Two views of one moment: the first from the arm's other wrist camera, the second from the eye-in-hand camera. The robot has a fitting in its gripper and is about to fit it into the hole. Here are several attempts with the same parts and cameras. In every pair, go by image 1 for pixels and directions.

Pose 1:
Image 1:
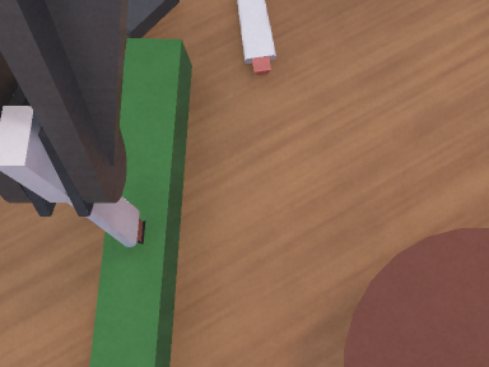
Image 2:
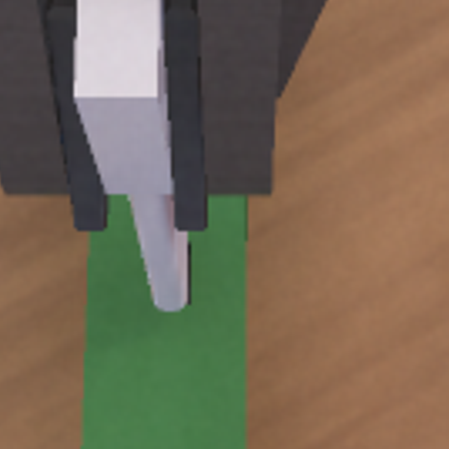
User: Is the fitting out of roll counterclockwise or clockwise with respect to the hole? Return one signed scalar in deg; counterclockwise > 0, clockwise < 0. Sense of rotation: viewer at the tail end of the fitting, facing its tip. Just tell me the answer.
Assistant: 0
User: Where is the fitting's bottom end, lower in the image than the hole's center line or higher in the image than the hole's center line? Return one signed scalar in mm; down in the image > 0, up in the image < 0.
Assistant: 0.0
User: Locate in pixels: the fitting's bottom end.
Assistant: (137, 231)
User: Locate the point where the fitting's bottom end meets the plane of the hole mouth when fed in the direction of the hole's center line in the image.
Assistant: (138, 232)

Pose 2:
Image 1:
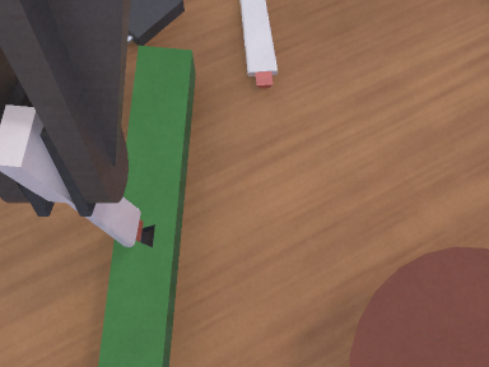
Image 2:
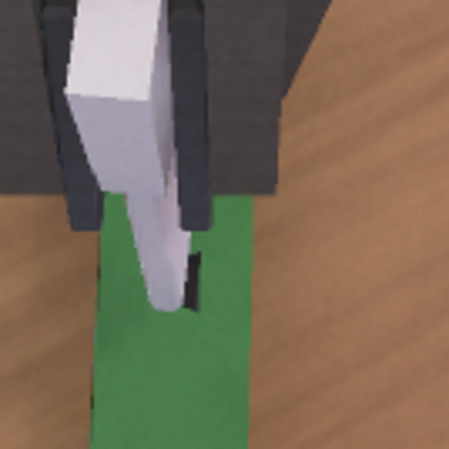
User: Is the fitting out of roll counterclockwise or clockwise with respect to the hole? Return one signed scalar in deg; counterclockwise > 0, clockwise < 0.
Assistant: -4
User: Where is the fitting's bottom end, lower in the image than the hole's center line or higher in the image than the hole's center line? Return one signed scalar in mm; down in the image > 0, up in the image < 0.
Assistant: 0.6
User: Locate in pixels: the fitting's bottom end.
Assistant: (136, 231)
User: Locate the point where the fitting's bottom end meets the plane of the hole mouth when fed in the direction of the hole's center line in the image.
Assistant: (141, 237)

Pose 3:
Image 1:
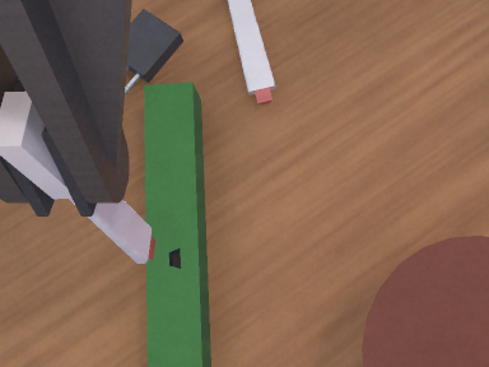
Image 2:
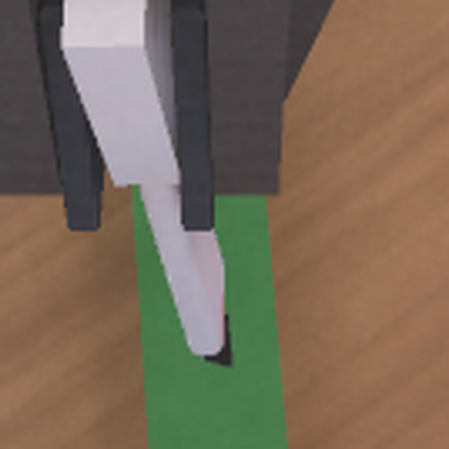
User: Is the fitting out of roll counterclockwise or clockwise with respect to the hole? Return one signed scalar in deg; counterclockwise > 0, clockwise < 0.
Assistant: -5
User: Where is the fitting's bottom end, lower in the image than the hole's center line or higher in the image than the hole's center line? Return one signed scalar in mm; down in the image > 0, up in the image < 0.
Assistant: 1.4
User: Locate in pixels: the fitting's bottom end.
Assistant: (149, 250)
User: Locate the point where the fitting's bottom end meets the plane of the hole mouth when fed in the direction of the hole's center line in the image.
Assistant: (174, 263)

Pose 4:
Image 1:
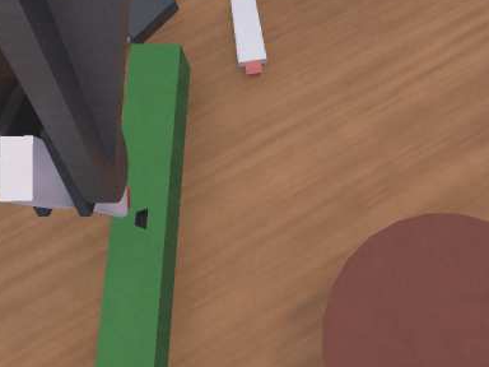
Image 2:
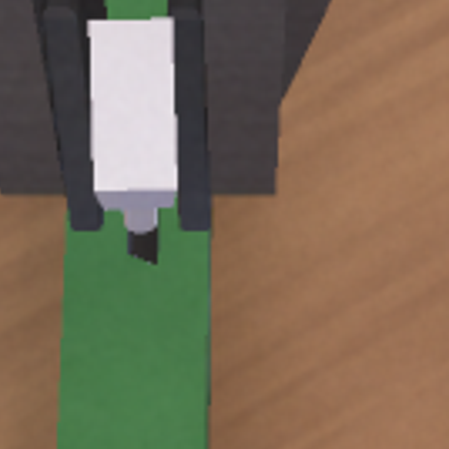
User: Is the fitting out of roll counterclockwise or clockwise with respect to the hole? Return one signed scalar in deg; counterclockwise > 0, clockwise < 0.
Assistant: 3
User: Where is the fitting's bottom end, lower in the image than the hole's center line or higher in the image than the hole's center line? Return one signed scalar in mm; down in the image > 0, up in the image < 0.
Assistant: -0.8
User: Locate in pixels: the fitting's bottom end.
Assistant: (125, 198)
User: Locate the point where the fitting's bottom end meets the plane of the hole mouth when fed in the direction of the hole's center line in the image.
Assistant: (144, 216)
